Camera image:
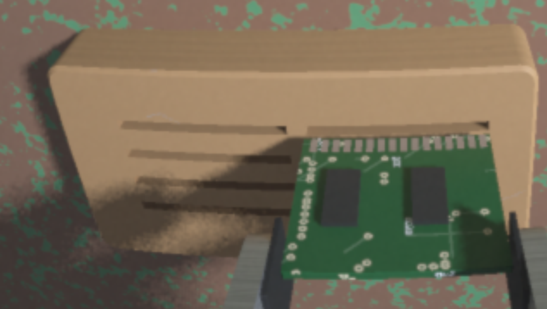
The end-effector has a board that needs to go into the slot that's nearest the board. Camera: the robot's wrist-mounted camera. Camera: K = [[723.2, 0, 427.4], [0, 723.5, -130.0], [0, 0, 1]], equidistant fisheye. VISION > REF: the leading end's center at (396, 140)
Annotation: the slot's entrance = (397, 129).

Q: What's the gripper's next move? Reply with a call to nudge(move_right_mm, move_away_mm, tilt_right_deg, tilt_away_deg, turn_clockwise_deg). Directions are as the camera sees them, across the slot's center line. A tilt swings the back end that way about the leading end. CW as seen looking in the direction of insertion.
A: nudge(0.1, -0.1, 0, 0, 0)

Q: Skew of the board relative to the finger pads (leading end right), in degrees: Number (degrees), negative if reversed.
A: 0

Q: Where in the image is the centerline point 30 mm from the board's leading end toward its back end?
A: (396, 261)

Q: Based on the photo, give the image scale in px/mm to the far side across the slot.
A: 4.2

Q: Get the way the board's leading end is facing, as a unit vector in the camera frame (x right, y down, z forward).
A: [-0.03, -0.29, 0.96]

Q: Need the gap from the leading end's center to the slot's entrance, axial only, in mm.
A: 3.3 mm

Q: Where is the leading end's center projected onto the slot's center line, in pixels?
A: (397, 140)

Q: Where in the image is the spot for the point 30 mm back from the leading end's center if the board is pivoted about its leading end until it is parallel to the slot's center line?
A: (395, 262)

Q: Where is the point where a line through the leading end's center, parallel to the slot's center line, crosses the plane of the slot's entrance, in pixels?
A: (396, 129)
